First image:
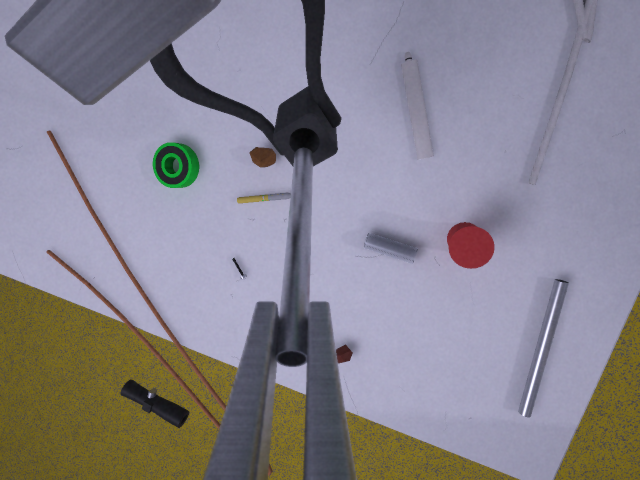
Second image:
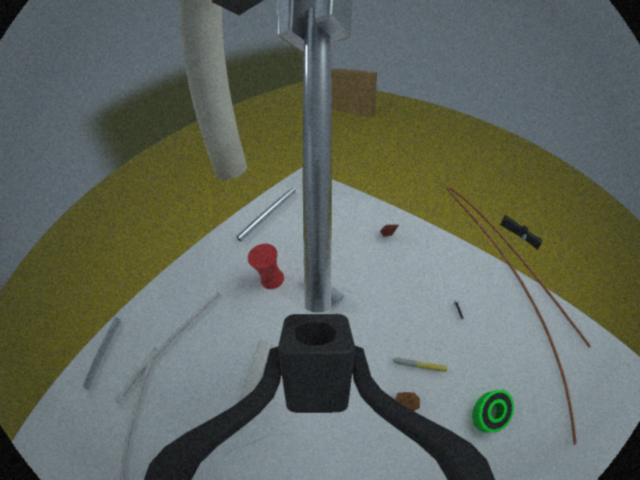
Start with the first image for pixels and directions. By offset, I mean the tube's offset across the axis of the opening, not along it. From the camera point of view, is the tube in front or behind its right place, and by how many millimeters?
Behind, 1.6 mm
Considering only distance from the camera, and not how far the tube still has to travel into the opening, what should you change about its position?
Move it closer to the camera
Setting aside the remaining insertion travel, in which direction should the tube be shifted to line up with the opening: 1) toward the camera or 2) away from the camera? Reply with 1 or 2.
1
